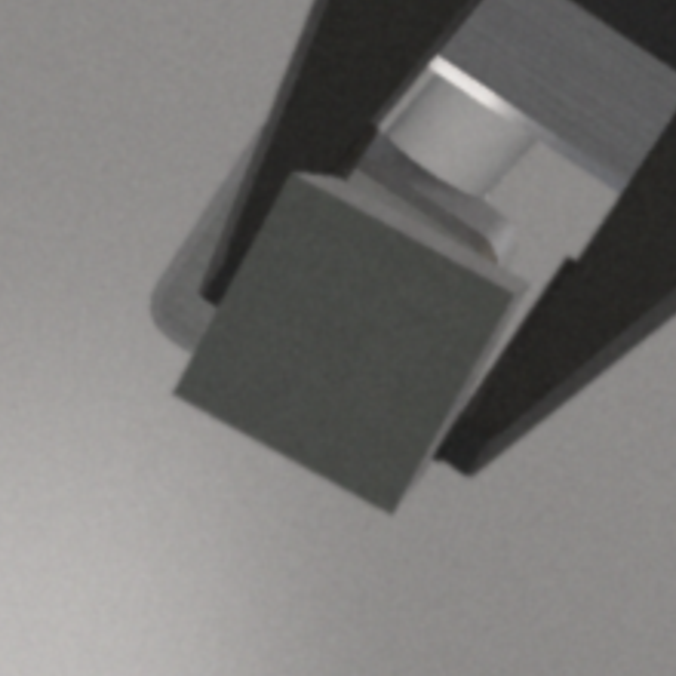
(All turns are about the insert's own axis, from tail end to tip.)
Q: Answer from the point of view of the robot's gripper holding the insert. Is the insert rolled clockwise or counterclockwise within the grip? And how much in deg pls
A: 5° clockwise
